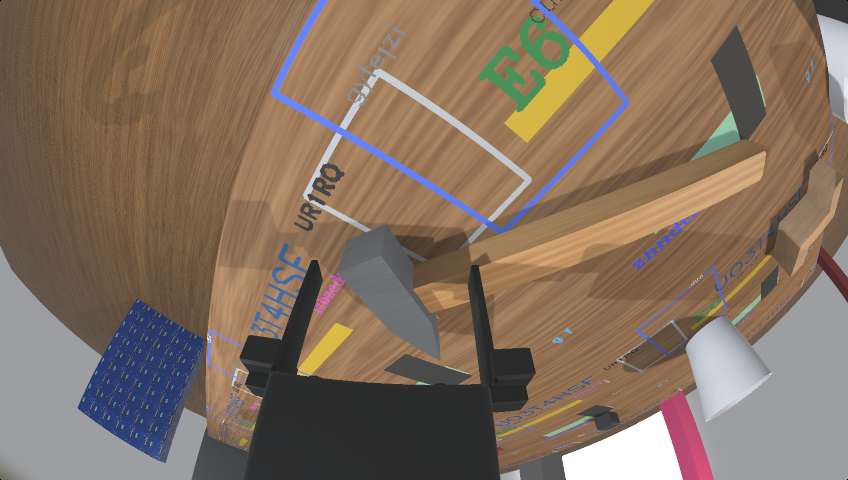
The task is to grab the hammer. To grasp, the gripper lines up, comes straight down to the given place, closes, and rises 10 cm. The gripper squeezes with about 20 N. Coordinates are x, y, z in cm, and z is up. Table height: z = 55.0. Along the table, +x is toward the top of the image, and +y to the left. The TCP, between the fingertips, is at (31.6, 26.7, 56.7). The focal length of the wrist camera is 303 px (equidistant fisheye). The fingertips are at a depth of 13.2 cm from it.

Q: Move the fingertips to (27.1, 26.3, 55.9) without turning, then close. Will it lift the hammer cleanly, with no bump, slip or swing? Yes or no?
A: Yes
